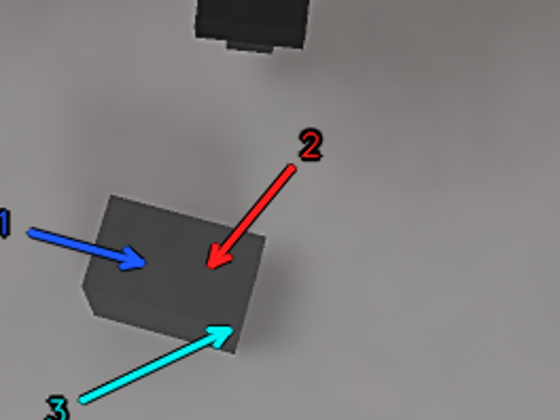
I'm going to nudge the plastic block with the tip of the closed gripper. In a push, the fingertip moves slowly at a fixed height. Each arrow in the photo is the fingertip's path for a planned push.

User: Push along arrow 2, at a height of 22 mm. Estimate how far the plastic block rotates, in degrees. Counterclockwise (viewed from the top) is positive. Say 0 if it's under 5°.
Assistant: -39
